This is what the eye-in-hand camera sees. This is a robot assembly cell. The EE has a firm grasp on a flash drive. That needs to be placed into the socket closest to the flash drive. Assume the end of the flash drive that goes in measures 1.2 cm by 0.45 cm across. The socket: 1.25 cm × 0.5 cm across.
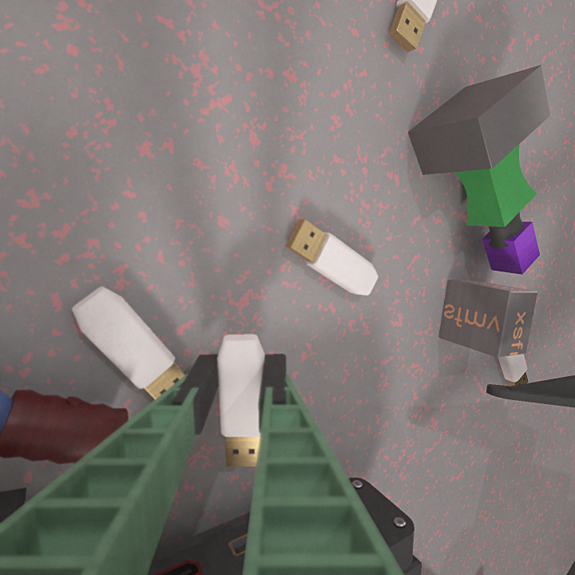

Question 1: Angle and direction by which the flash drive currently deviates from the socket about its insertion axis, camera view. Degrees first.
30° clockwise

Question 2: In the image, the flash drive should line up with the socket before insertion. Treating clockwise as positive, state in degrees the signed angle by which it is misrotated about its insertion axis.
+30°

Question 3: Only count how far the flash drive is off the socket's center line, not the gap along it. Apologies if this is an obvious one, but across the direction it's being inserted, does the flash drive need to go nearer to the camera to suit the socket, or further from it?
nearer

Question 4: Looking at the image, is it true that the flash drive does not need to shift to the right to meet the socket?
No

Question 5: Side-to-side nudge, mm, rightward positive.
1.0 mm

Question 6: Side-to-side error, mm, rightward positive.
-1.0 mm
